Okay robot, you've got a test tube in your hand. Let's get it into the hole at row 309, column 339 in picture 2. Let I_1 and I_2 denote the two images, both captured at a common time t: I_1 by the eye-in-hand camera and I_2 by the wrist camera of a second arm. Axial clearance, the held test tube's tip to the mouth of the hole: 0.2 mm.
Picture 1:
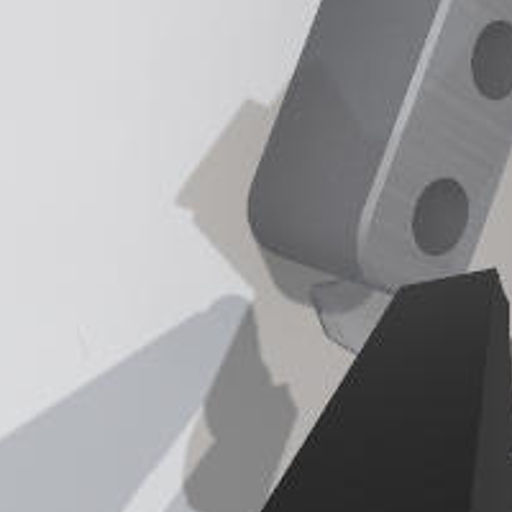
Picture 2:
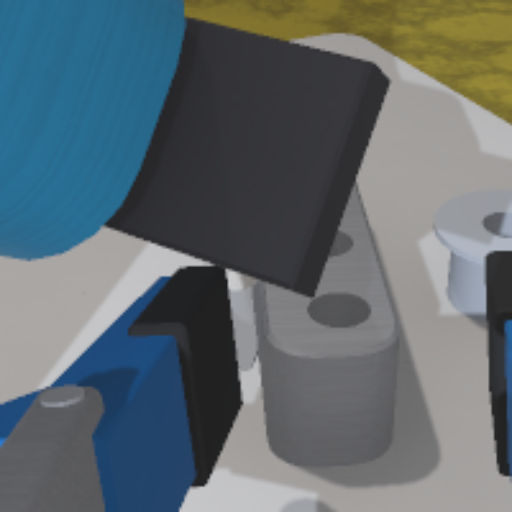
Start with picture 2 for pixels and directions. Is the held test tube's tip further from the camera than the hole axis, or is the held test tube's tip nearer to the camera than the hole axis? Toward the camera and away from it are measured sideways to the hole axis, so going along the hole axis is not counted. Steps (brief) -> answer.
Picture 2: tip at (245,367), hole at (339,309)
Picture 1: tip at (315,290), hole at (441,217)
Let g be the gap along the axis, d the offset away from picture 2's camera, and s the offset to the right in picture 2
s ≈ -21.1 mm
In picture 2 it looks -12.9 mm out along the axis: 0.83 g + 0.56 d + 0.03 s = -12.9
In picture 1 it looks 17.2 mm across the axis (down is positive): -0.97 d + 0.23 s = 17.2
Solving: g = 0.6 mm, d = -22.7 mm
Answer: Nearer

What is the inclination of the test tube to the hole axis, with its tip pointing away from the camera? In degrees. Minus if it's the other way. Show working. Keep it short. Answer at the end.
If it were straight, the test tube would be seen about 53° from end-on
It's seen about 48° from end-on
Its tail end leans 53 - 48 = 5° nearer to the camera, so its tip points further from the camera
Answer: 5

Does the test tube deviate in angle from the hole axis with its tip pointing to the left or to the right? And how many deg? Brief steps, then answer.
Tip at (245,367)
20 mm back along its center line: (237,294)
If it were straight, that would be at (242,289)
The difference has a component of 4.9 px to the left
At about 4.96 px/mm, that's 4.9 / 4.96 = 1.0 mm
Its tail end leans asin(1.0 / 20) = 3° that way, so its tip points to the right
Answer: Right, 3 deg

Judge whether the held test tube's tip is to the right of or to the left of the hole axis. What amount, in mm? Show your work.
Tip at (245,367), hole at (339,309)
Gap along the axis ≈ 0.2 mm
Pushed straight in, it lands at (245,368)
Its miss has a component of 94.0 px to the left
Scale that way ≈ 4.46 px/mm
Offset = 94.0 / 4.46 = 21.1 mm
Answer: Left, 21.1 mm
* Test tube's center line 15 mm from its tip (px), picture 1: (368,319)
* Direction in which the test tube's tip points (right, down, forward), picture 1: [-0.66, -0.27, 0.70]
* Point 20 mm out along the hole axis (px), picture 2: (341,235)
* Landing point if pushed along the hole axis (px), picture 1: (314,290)
